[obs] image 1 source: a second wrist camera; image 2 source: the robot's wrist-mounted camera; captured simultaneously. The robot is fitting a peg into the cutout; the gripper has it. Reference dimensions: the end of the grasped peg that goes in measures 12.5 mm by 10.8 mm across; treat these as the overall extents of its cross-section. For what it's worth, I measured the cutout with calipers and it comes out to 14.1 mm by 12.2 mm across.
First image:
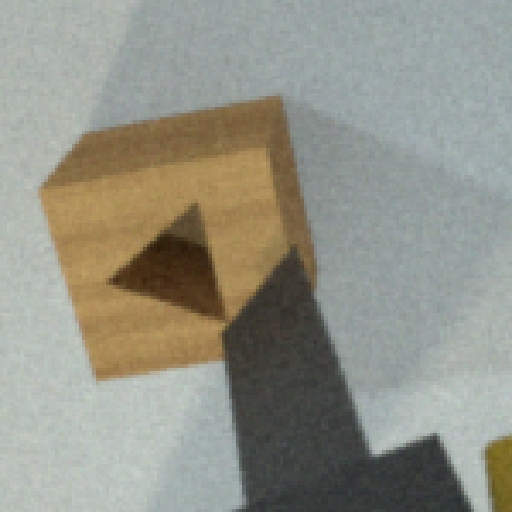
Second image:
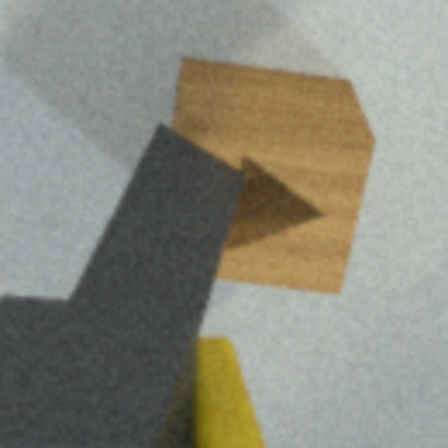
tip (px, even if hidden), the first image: (283, 307)
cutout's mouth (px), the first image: (176, 269)
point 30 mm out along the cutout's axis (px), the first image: (129, 386)
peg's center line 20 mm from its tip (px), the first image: (303, 379)
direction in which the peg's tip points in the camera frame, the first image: [-0.14, -0.43, 0.89]
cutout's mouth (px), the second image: (264, 207)
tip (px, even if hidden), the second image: (188, 169)
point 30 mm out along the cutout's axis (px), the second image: (284, 317)
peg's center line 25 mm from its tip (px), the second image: (156, 249)
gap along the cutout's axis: 0.0032 m
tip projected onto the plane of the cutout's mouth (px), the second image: (188, 160)
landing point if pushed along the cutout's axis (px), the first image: (285, 296)

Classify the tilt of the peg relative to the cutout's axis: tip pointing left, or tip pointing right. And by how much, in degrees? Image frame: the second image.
9 degrees right

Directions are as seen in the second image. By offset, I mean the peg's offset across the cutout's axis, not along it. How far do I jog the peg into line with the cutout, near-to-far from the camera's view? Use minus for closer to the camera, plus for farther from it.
+7.8 mm

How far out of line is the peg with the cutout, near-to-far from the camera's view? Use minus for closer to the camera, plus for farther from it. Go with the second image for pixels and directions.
-7.8 mm

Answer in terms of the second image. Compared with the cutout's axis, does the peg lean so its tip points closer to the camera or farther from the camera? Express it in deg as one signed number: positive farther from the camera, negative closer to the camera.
3

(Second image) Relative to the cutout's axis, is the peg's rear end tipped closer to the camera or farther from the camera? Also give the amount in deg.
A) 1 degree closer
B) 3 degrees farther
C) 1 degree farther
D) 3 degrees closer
D

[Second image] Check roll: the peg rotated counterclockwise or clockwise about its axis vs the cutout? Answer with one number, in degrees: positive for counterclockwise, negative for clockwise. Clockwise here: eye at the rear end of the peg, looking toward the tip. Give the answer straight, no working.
8

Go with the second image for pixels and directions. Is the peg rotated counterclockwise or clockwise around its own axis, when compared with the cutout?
counterclockwise

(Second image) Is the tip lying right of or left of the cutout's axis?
left

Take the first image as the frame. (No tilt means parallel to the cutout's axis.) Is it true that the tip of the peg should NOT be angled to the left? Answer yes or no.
yes

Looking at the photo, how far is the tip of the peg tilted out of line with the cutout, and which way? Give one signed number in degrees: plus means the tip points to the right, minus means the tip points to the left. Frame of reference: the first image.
-8°
